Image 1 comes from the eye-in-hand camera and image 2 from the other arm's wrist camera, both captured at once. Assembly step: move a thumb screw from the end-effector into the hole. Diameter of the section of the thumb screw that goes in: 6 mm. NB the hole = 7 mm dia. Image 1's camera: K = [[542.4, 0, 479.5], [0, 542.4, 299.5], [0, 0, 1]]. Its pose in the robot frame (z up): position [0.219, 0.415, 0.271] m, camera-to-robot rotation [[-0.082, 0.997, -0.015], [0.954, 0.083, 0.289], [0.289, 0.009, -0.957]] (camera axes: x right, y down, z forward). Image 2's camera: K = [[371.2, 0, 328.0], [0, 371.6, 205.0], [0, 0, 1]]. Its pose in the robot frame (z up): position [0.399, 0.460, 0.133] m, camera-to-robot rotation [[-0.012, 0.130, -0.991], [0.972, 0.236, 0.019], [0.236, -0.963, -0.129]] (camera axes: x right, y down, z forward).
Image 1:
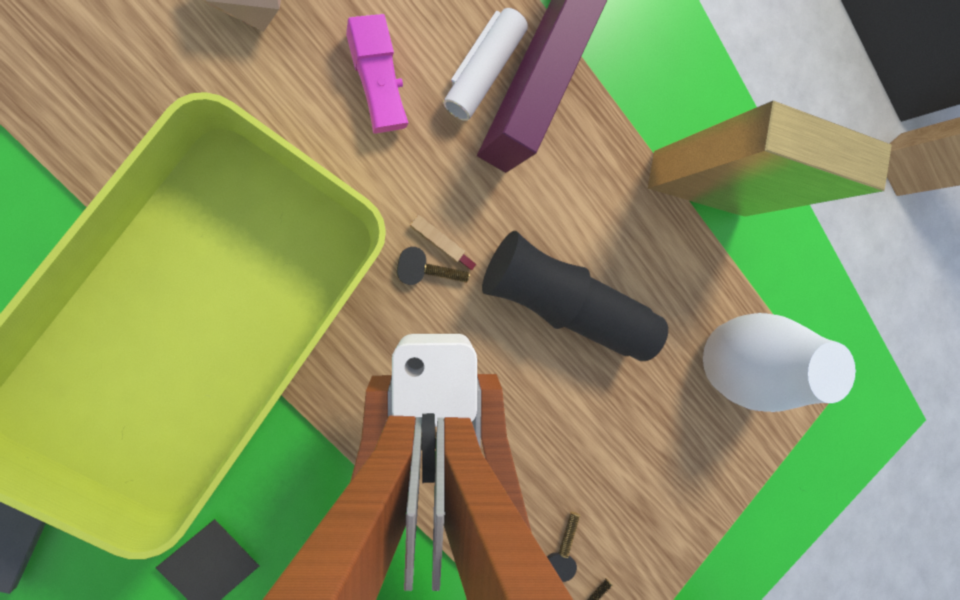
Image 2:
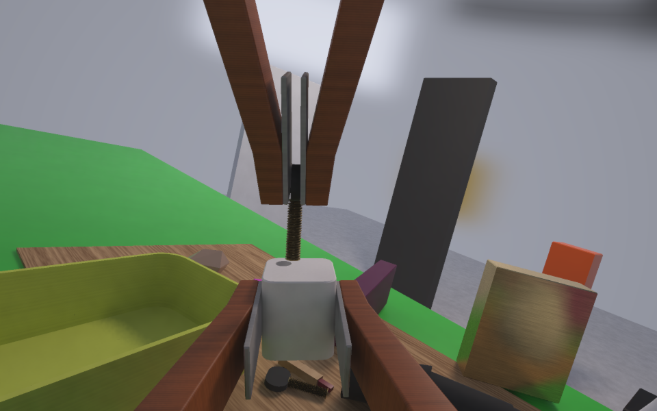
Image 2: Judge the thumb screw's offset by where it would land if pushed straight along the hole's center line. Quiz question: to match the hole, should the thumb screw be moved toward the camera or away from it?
Away from it
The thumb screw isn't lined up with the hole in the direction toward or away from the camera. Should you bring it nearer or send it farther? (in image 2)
Farther
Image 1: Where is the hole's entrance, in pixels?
[414, 367]
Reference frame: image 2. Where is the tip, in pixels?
[292, 259]
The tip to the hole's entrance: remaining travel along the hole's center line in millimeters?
8.4 mm
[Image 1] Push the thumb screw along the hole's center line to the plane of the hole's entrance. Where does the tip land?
[427, 422]
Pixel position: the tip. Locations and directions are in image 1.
[426, 429]
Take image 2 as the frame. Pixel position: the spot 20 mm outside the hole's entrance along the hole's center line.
[283, 218]
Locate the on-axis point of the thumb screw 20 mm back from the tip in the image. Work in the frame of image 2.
[295, 207]
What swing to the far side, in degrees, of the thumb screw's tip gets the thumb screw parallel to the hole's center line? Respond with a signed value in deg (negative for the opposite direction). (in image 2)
6
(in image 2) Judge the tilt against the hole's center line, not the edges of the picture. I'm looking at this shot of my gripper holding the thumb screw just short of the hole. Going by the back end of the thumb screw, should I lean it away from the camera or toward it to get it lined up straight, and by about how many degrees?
Toward the camera, 6°
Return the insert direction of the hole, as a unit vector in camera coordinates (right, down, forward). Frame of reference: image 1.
[-0.08, -0.04, 1.00]
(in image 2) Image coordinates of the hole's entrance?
[283, 263]
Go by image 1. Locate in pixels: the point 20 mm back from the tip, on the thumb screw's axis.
[427, 441]
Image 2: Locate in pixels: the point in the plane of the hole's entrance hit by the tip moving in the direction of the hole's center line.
[292, 280]
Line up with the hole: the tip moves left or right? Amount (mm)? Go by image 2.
left, 3.7 mm
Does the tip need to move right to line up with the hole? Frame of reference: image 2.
no
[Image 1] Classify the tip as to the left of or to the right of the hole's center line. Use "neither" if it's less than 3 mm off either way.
right
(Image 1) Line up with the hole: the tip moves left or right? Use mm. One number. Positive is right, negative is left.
-4.4
